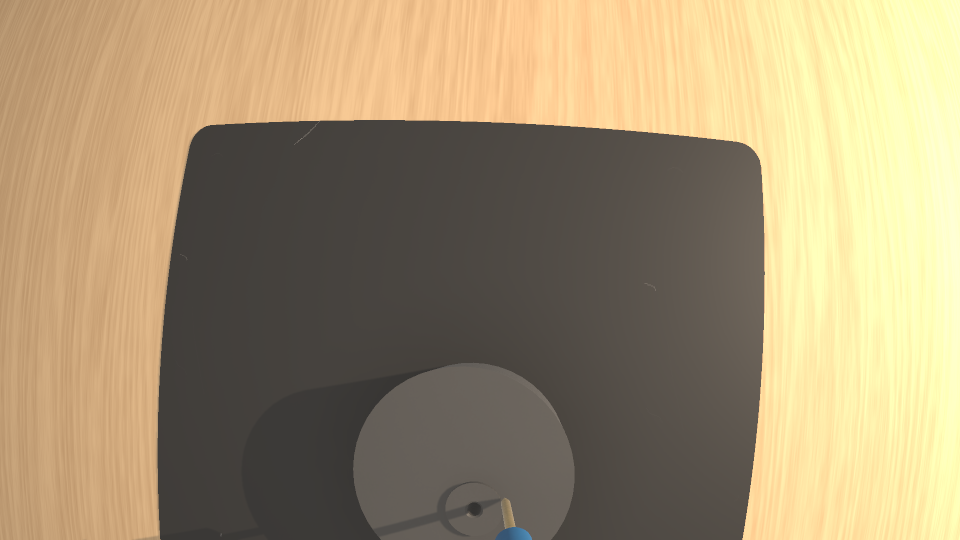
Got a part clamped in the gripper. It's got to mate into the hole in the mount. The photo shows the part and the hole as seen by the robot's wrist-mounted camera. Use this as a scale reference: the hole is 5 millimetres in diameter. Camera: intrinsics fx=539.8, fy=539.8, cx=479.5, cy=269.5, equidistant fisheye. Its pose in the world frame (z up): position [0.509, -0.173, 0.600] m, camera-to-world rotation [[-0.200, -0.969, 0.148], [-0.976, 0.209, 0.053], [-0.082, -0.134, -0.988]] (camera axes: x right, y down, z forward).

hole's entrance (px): (473, 509)
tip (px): (504, 498)
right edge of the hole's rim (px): (481, 511)
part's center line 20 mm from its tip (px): (508, 520)
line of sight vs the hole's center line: 19°
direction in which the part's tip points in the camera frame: [-0.02, 0.07, 1.00]
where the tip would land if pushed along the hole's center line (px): (504, 498)
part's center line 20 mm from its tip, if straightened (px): (502, 516)
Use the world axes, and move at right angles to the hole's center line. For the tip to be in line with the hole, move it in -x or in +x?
-x
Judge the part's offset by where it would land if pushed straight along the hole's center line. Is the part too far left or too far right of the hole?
right
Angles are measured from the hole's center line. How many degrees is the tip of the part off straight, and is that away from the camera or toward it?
3°, toward the camera
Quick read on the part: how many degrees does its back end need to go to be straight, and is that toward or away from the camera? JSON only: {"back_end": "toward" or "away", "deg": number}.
{"back_end": "toward", "deg": 3}
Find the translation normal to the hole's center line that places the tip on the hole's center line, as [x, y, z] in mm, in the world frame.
[-2.3, 11.3, 0.0]
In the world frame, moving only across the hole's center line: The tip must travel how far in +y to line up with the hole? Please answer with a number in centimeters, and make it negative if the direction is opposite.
1.13
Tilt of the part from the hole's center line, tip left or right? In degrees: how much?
7° left
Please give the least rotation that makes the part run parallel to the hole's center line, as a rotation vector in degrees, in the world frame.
[-5, 5, 0]
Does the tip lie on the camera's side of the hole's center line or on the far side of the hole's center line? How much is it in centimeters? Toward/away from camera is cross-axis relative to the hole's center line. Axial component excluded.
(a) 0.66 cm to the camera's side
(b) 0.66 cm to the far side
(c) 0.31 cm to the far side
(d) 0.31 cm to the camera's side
a
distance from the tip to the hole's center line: 1.15 cm
